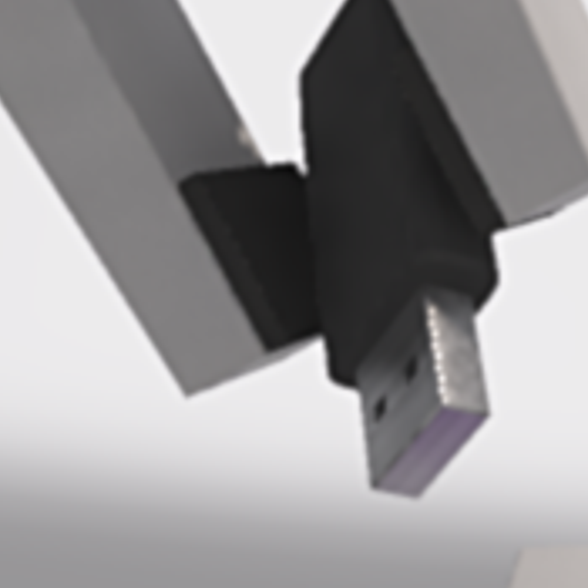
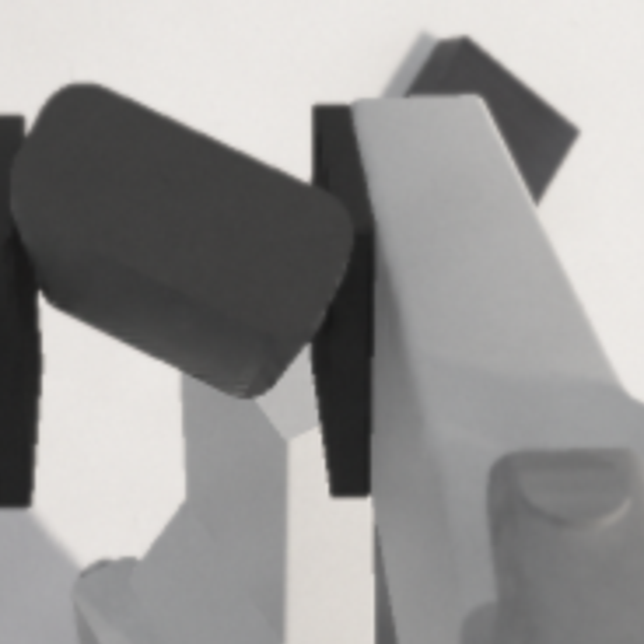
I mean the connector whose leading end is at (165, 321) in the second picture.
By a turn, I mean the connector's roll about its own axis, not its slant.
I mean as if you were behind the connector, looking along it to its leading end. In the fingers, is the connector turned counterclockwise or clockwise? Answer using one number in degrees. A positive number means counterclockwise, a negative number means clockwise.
-28

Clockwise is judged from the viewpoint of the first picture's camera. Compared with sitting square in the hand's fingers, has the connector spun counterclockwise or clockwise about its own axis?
counterclockwise
